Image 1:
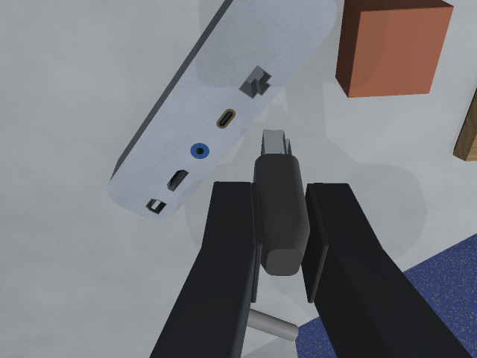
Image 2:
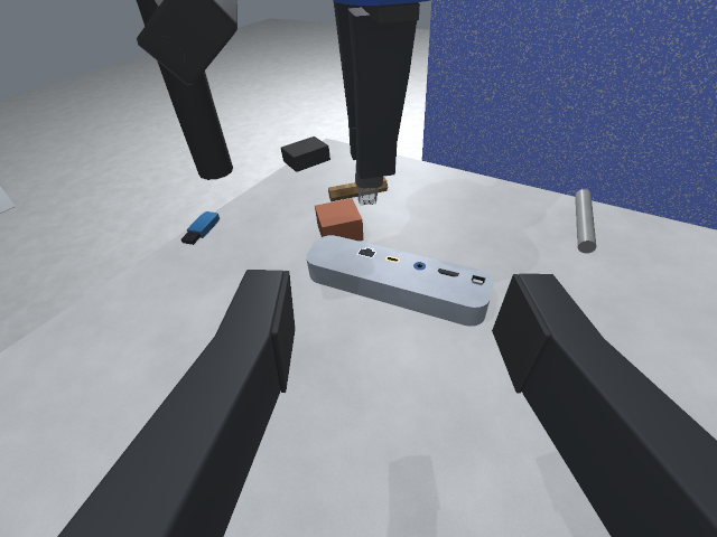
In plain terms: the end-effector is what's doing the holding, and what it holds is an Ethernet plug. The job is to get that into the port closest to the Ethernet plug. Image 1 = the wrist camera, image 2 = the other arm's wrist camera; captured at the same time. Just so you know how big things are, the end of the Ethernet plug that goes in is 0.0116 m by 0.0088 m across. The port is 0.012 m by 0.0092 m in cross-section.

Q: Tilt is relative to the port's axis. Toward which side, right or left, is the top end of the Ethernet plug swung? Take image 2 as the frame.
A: right

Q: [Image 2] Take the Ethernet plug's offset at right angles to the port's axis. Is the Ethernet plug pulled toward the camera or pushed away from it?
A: pushed

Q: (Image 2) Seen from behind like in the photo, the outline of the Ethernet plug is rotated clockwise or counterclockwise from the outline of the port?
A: counterclockwise

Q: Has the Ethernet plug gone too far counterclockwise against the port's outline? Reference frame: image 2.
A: Yes

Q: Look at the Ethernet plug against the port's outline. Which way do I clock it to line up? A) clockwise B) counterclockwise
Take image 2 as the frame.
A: A

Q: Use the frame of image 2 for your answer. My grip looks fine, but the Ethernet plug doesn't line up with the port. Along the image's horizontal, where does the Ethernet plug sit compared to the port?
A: To the right of it.

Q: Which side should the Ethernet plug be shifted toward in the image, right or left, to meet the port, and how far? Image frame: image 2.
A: Left, 2.1 mm
